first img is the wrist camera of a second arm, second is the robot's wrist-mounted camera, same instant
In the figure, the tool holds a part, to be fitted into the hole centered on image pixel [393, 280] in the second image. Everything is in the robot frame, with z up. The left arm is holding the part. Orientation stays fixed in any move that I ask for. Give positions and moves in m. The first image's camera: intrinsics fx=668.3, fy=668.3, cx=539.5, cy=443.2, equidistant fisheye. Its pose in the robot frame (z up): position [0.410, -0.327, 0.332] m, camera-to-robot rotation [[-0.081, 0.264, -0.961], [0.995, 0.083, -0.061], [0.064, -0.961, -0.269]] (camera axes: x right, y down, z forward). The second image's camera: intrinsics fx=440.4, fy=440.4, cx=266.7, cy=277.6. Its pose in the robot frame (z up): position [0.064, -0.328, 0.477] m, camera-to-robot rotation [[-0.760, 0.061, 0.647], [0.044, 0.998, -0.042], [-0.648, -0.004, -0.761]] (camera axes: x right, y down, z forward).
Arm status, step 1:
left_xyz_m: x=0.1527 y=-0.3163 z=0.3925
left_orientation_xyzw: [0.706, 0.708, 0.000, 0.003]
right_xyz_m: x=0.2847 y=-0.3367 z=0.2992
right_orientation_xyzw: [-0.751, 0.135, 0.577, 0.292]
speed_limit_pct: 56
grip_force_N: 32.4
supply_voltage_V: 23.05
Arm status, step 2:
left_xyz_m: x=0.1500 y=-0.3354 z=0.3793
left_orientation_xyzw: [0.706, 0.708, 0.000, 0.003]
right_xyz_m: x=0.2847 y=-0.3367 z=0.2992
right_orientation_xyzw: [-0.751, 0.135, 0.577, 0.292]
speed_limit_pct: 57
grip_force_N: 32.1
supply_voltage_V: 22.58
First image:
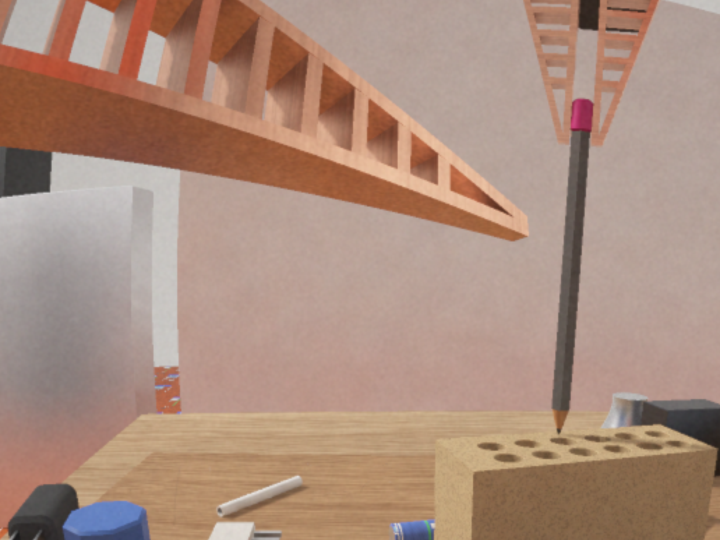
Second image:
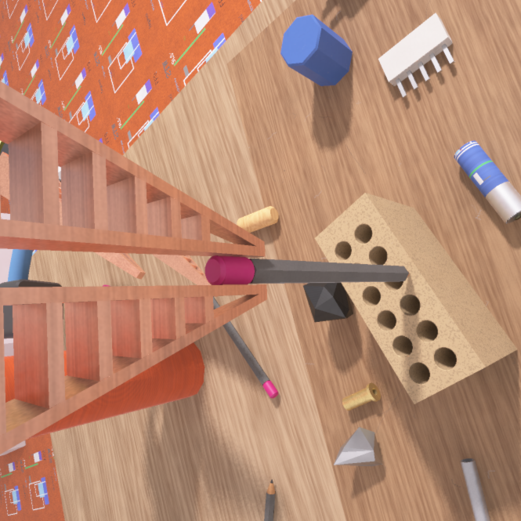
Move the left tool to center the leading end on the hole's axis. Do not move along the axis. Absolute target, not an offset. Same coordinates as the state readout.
x=0.1587 y=-0.3329 z=0.3793
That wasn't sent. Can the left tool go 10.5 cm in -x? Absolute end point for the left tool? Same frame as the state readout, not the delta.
x=0.0450 y=-0.3354 z=0.3793
